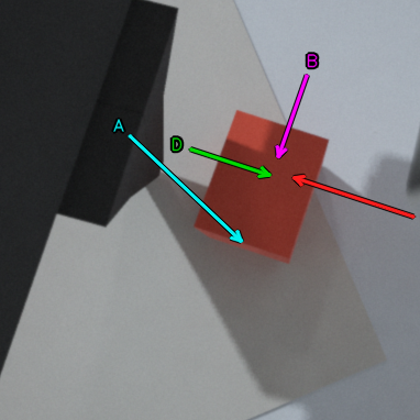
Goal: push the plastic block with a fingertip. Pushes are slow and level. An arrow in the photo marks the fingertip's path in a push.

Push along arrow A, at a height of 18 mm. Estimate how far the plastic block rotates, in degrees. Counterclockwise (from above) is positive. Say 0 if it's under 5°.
42
